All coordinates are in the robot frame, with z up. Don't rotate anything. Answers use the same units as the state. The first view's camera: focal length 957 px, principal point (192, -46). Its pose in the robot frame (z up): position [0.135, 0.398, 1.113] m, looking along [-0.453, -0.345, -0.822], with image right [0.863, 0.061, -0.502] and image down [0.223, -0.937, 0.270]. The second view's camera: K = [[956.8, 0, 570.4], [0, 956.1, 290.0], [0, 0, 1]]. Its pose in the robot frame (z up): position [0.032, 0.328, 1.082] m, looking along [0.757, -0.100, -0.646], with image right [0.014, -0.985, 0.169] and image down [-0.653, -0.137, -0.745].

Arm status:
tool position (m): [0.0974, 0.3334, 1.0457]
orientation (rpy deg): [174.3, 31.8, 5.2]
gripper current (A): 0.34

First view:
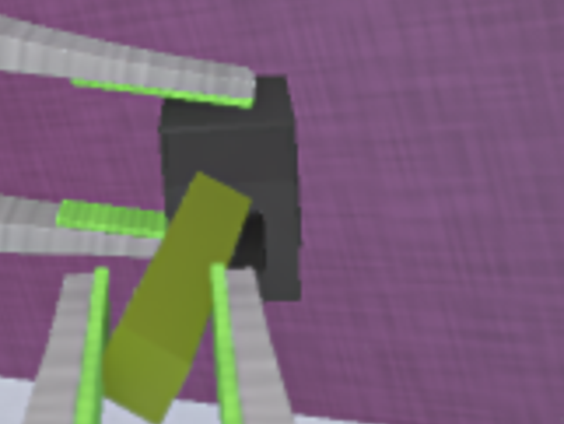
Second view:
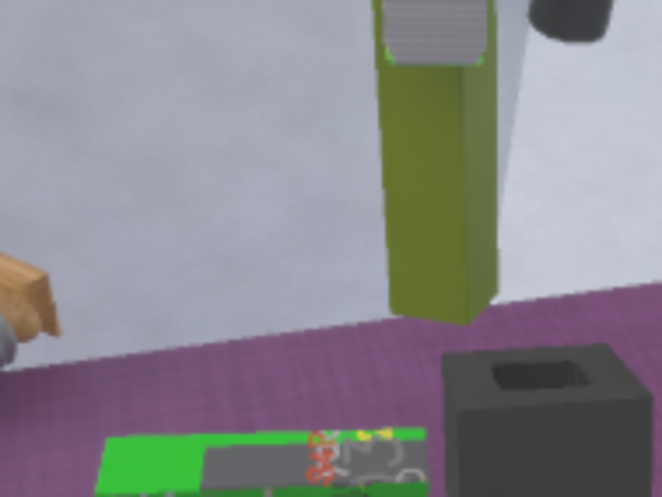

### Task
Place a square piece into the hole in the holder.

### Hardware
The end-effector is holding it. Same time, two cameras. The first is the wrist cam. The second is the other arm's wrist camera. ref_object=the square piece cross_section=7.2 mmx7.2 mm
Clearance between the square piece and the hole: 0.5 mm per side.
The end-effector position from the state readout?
[0.0974, 0.3334, 1.0457]
